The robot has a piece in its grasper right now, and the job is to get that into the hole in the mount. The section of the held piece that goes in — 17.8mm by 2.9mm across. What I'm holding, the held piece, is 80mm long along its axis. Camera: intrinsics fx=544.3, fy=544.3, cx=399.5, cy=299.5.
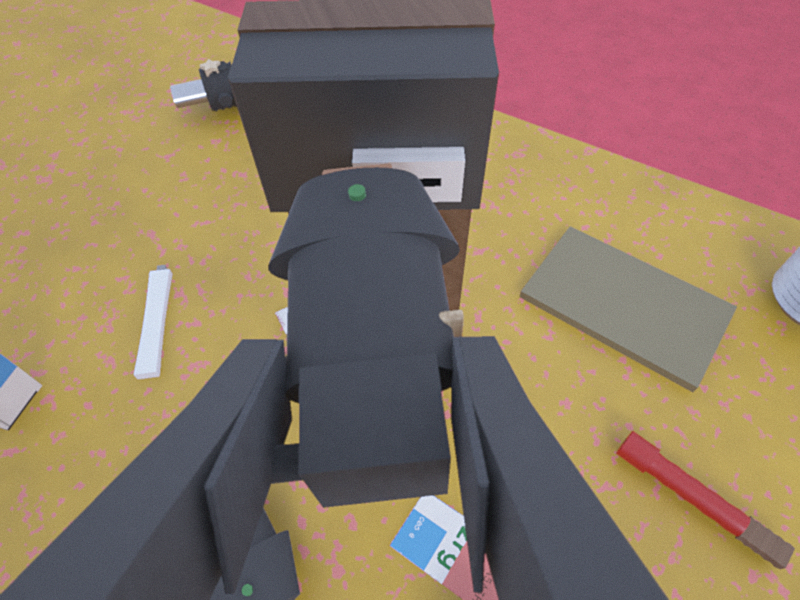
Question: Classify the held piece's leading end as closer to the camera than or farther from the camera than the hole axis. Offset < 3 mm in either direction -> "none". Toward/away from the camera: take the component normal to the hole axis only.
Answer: Closer
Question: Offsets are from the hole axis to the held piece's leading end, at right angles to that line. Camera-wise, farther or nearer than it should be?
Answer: Nearer
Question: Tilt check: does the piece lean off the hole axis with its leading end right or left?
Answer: Left
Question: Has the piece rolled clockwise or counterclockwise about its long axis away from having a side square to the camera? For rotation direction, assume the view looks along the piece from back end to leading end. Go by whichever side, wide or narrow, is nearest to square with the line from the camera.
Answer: Counterclockwise
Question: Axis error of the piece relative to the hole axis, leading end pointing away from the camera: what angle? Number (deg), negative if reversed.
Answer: -0.5
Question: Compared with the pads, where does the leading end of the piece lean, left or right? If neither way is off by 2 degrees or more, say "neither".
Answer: Left
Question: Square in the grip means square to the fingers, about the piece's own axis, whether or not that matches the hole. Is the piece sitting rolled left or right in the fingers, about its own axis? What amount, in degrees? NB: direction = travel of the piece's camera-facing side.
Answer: Left, 1.6 degrees
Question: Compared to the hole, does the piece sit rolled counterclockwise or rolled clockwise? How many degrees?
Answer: Counterclockwise, 1.6 degrees
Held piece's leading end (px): (357, 170)
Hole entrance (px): (408, 182)
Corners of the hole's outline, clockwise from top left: (376, 179), (441, 177), (441, 186), (376, 187)
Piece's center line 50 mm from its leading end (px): (369, 338)
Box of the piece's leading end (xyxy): [324, 163, 390, 177]
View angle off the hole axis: 43.7 degrees
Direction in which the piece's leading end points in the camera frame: [-0.09, -0.83, 0.55]
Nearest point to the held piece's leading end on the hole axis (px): (409, 198)
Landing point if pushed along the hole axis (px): (358, 155)
